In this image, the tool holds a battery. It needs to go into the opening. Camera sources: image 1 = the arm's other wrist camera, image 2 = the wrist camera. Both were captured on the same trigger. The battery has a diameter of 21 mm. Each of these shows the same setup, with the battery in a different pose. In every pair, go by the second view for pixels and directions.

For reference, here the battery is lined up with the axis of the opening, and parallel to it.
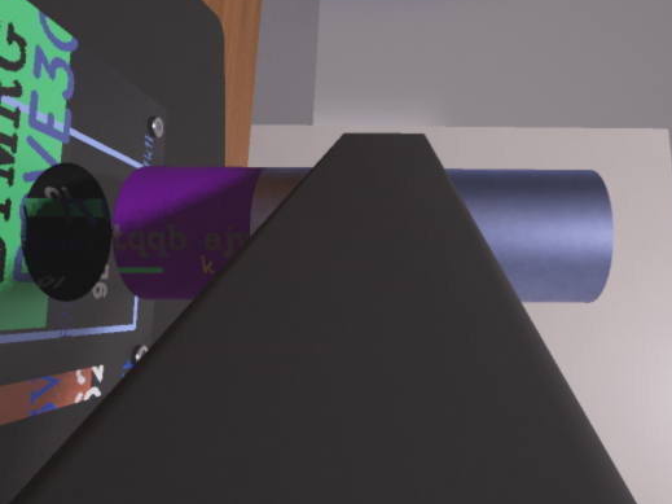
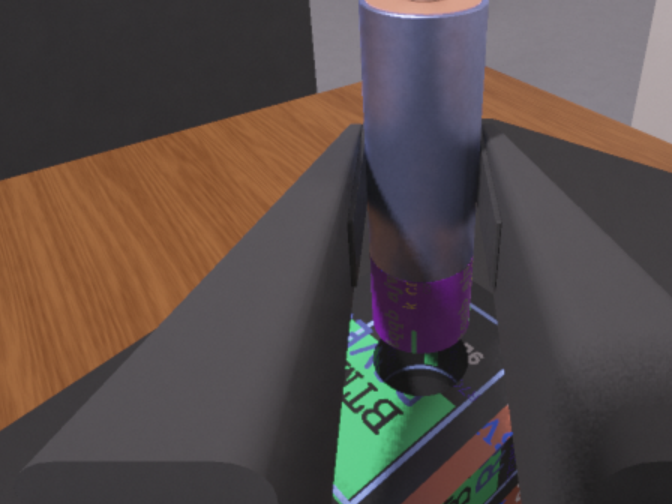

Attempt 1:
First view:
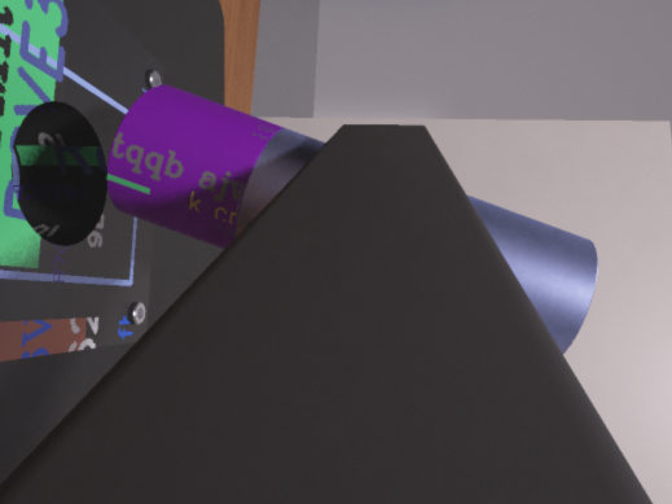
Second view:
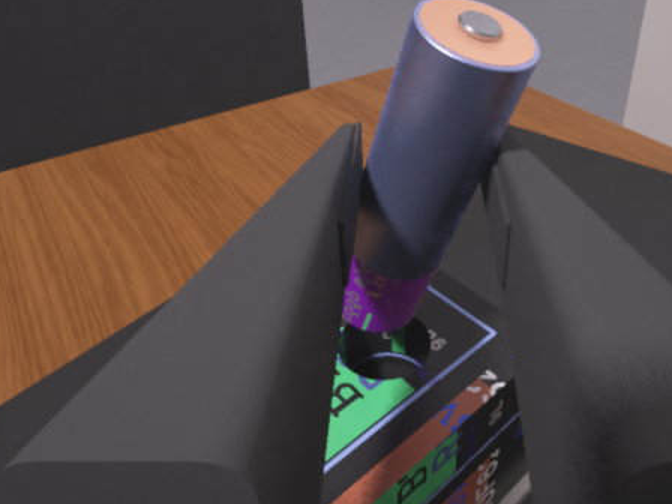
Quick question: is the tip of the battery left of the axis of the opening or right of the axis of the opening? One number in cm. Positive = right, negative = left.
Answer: -0.20
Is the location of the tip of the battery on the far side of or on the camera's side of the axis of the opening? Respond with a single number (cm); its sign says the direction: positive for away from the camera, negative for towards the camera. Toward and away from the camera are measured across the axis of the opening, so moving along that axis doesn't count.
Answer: 0.40
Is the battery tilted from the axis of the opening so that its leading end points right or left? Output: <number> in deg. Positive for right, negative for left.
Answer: -15
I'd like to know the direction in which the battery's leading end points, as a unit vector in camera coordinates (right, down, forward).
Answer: [-0.27, 0.72, 0.63]

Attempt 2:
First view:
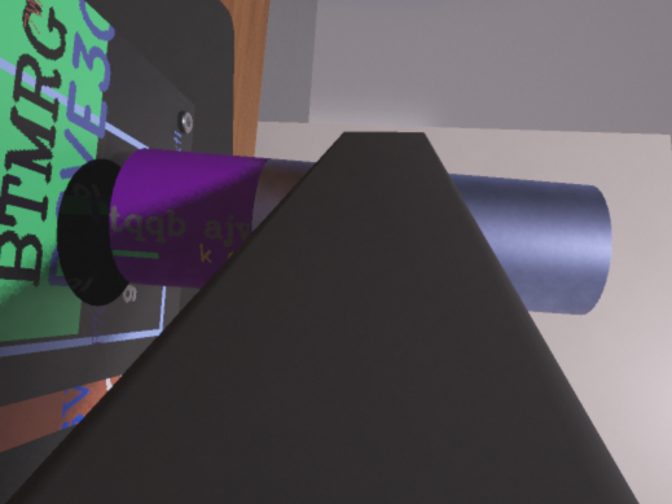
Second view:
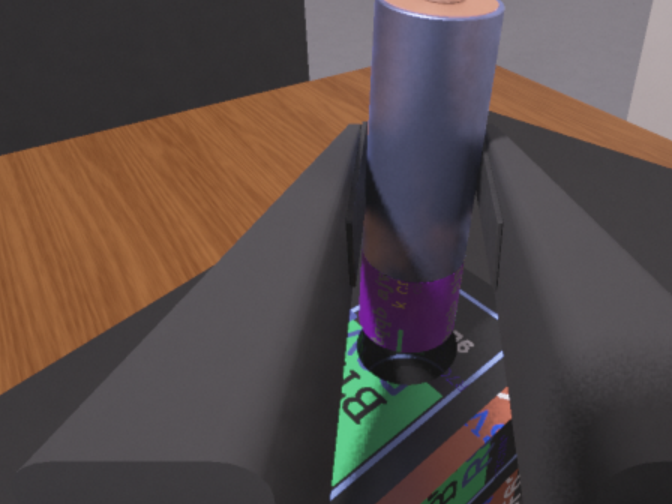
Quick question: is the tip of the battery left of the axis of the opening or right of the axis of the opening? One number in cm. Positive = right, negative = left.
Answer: -0.02
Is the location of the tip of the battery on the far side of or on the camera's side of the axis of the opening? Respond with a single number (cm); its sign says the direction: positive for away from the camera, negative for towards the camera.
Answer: 0.40
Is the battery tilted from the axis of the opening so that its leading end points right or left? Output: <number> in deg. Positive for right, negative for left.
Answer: -3
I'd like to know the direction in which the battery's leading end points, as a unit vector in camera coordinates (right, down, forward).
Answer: [-0.08, 0.86, 0.50]
